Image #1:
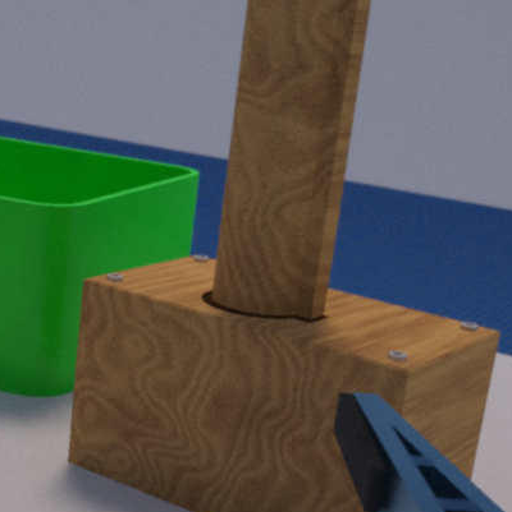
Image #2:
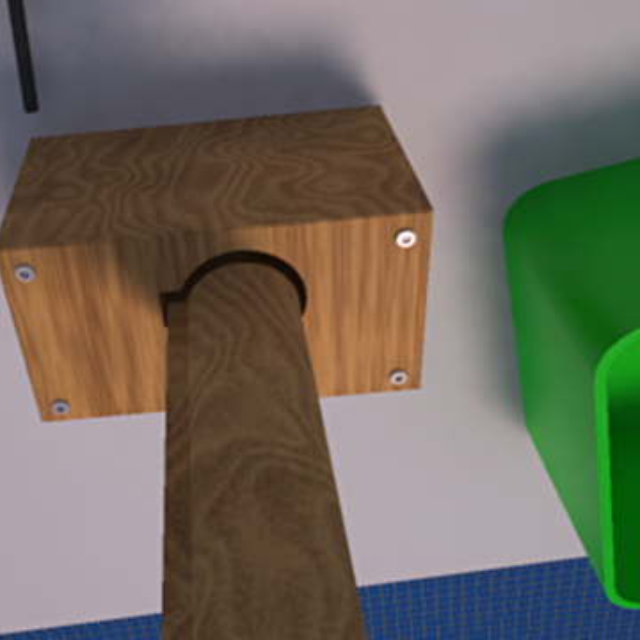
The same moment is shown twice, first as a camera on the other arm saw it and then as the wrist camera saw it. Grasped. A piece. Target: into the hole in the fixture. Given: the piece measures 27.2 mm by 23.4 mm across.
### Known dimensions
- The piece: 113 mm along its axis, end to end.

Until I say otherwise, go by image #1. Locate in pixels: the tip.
[260, 301]
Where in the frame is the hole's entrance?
[257, 303]
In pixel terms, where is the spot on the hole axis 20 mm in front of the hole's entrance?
[267, 220]
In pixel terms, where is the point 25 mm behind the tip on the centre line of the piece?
[274, 198]
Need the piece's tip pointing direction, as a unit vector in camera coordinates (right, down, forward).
[-0.08, 0.95, 0.31]
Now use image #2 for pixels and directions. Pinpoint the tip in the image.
[242, 308]
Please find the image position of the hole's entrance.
[243, 302]
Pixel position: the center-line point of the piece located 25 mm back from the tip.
[252, 395]
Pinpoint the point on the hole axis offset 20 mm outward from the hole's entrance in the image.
[250, 369]
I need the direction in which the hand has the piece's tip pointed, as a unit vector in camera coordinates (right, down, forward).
[-0.04, -0.53, 0.85]
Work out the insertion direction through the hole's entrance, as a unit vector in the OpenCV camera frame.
[-0.04, -0.53, 0.85]
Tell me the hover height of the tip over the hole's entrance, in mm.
0.2
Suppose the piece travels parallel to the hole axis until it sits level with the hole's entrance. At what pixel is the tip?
[242, 307]
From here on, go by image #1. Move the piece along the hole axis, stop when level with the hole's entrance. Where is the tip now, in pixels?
[260, 302]
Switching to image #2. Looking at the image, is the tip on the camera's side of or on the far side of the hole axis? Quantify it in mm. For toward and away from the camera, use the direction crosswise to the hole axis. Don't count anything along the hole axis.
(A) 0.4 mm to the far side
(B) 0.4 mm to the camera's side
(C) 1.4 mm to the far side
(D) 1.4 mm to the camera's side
C
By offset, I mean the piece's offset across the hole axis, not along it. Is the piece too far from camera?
Yes
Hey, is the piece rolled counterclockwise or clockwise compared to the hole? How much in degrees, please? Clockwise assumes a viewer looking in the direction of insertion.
0°
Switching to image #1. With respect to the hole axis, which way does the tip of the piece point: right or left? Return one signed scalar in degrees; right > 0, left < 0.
0
